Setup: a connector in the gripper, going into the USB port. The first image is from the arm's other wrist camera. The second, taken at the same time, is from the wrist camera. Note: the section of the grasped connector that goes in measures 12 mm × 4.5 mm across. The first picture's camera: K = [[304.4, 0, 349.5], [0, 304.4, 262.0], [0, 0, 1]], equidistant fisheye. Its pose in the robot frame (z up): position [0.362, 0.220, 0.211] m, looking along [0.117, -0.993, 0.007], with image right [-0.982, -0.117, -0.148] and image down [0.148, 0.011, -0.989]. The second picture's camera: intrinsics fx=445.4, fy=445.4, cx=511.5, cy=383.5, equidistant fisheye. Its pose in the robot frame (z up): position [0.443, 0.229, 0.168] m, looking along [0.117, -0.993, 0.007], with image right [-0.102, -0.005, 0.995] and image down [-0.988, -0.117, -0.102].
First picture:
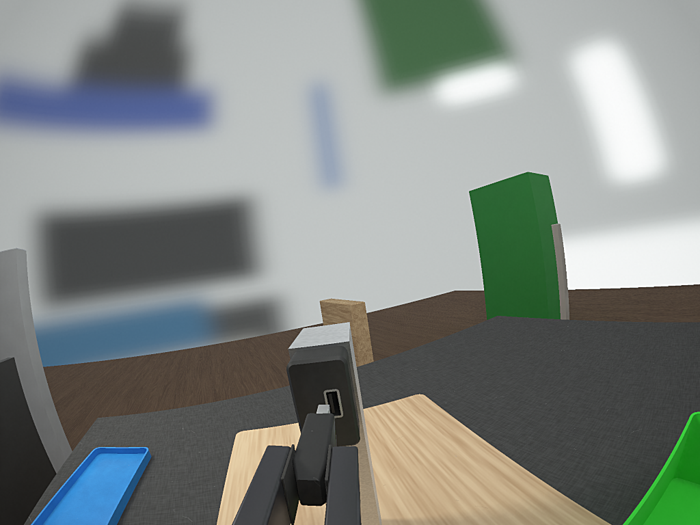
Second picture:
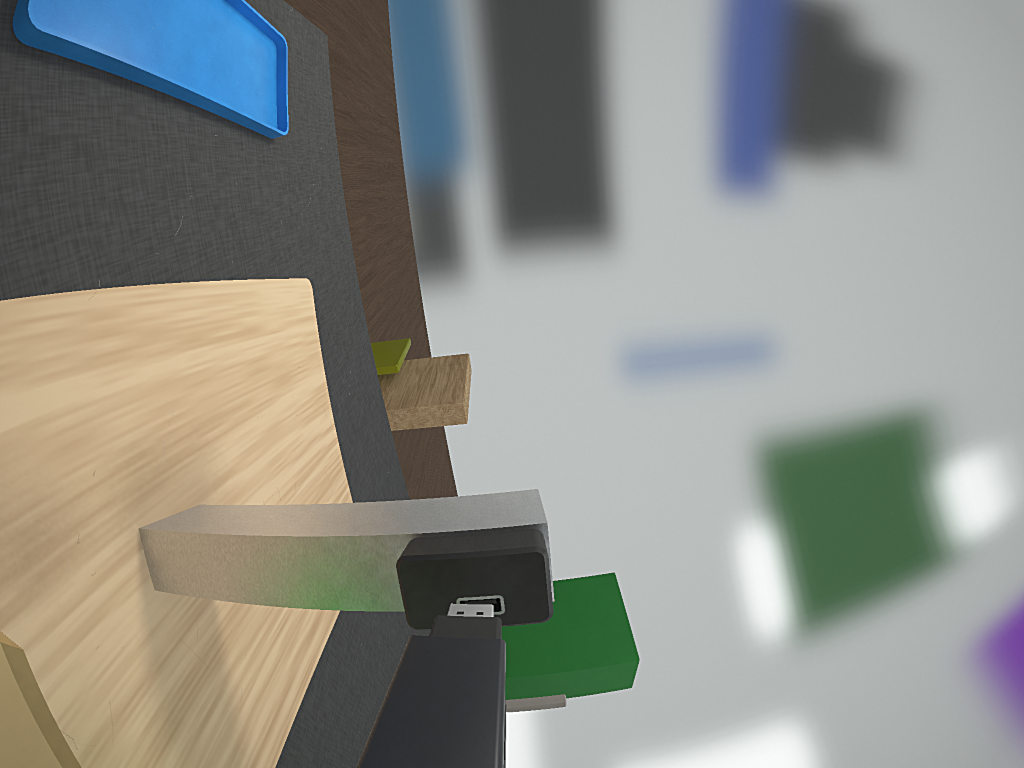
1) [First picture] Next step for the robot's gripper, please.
Twist the connector 5.8 deg counterclockwise, as seen from its rear end. Shift the connector 2.8 mm right and 2.4 mm towards the camera. Then guide it straight in.
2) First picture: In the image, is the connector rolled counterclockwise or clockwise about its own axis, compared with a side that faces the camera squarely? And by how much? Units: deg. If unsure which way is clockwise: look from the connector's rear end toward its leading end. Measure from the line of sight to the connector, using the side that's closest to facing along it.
counterclockwise, 13.5 deg
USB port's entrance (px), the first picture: (333,404)
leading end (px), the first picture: (325,417)
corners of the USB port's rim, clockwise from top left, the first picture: (325,392), (336,390), (341,415), (330,416)
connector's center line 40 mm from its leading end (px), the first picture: (313,477)
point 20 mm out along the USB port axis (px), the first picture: (330,426)
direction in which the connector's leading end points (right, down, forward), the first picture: [0.02, 0.01, 1.00]
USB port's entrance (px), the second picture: (480,606)
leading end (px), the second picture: (472,610)
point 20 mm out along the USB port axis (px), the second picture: (476,641)
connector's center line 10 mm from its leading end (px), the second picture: (469,628)
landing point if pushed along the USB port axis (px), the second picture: (474,597)
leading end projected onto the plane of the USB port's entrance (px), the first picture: (326,407)
